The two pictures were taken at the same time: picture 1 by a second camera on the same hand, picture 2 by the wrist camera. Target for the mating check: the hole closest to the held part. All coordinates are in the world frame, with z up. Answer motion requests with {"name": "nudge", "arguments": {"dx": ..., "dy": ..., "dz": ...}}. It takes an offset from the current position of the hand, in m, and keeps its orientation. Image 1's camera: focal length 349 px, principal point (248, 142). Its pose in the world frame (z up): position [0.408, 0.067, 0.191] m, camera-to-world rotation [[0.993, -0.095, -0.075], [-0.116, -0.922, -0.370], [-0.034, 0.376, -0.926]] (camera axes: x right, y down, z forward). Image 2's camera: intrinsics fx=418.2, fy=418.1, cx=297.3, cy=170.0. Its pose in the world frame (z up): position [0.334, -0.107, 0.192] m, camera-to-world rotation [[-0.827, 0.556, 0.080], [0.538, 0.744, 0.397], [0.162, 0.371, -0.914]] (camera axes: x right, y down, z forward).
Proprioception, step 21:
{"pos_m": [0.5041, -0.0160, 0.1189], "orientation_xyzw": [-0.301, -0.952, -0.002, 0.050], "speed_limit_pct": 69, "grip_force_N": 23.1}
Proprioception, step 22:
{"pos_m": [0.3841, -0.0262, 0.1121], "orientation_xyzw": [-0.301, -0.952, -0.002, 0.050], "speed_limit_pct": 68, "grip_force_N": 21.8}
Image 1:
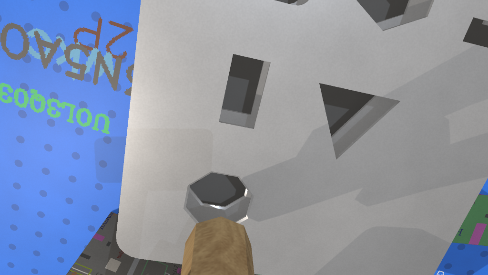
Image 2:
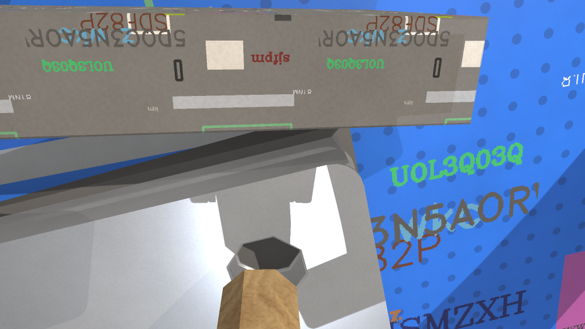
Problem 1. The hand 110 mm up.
{"name": "nudge", "arguments": {"dx": 0.0000, "dy": 0.0000, "dz": 0.1100}}
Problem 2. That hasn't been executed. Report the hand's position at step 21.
[0.5041, -0.0160, 0.1189]
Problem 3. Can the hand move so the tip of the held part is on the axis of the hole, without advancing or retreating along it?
{"name": "nudge", "arguments": {"dx": 0.0005, "dy": 0.0056, "dz": 0.0001}}
